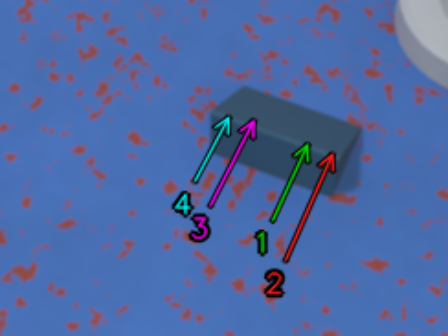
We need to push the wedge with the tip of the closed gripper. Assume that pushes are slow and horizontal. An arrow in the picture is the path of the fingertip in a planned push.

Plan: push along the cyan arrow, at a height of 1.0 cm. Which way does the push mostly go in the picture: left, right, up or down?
up

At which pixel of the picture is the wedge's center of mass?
[283, 137]

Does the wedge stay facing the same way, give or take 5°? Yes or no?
No
